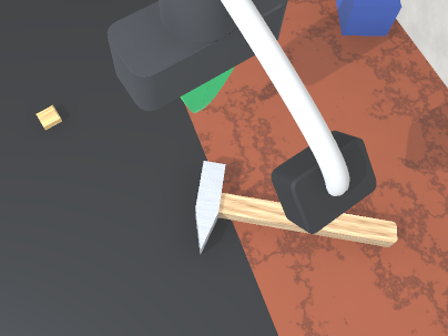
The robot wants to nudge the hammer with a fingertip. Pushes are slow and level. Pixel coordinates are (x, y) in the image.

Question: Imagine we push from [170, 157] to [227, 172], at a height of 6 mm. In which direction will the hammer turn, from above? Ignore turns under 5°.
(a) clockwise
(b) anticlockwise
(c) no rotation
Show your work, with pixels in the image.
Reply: In the image, it goes mostly right.
The center of mass is at [219, 201].
The push's line passes above the center of mass.
Pushing right, above the center of mass, turns it clockwise.
Answer: a
